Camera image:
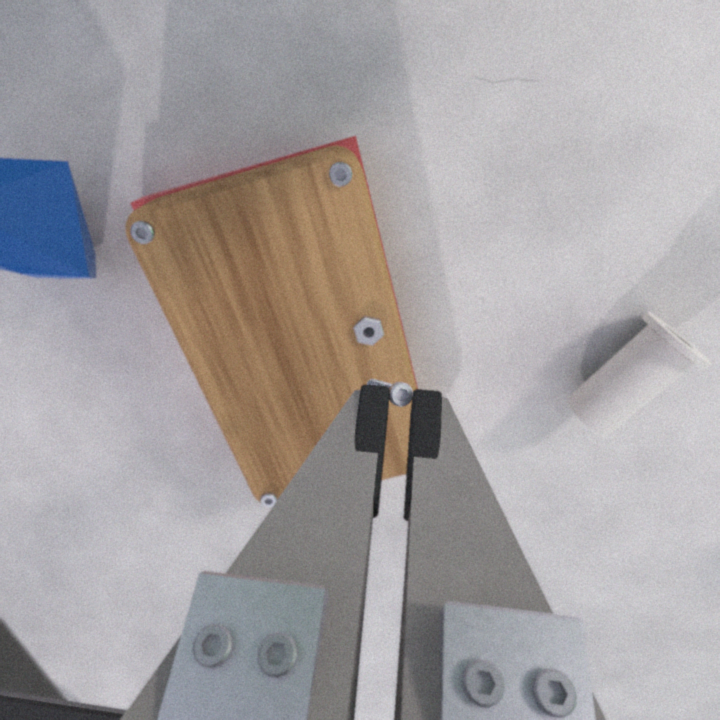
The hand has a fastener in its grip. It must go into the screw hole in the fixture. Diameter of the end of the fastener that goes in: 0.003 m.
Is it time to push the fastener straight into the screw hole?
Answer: Not yet. Swing the fastener's tail end 16° to the left and 22° further from the camera, pivoting on its tip. Move the fastener 1.2 mm to the right. Then push it straight in.
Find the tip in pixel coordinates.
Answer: (372, 385)
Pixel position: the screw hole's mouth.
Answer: (368, 332)
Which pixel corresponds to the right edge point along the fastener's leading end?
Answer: (378, 384)
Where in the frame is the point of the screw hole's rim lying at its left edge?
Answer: (363, 333)
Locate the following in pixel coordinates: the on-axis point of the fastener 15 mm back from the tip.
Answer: (394, 392)
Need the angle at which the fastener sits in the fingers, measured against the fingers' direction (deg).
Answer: 56°
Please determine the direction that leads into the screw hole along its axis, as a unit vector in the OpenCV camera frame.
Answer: [-0.05, -0.47, 0.88]
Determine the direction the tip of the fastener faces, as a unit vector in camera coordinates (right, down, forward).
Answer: [-0.26, -0.06, 0.96]
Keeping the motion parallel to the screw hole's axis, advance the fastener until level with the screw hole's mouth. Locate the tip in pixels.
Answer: (364, 334)
